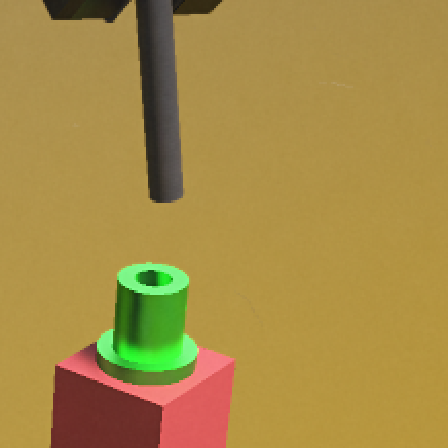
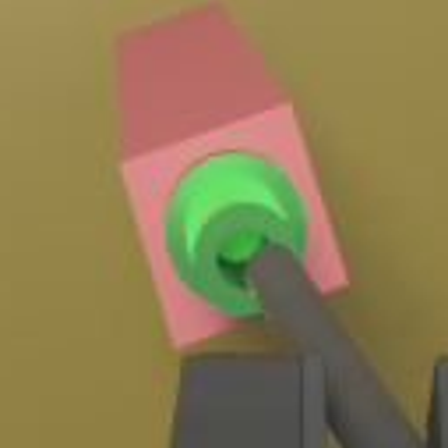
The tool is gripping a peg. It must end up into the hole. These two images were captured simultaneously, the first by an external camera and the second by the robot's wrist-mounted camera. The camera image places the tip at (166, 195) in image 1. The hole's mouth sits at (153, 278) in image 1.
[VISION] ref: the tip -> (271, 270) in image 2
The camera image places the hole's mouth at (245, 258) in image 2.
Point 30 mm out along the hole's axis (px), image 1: (174, 43)
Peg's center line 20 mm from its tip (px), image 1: (155, 34)
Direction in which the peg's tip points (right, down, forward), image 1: [0.13, 0.79, 0.60]
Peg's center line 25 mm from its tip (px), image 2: (366, 420)
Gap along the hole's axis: 12.1 mm
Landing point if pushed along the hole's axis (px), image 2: (256, 230)
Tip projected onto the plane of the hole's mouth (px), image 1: (158, 287)
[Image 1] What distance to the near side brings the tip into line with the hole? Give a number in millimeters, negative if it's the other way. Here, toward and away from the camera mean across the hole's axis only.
-2.3
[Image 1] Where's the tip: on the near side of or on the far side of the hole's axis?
Near side
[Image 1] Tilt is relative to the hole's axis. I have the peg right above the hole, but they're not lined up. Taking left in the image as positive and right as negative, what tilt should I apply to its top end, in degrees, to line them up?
-8°
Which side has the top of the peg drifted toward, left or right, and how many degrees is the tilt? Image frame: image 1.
Left, 8°
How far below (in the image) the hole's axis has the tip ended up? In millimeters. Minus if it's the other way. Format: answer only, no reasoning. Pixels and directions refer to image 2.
-2.2
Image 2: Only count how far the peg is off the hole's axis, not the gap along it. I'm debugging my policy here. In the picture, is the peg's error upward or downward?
Upward
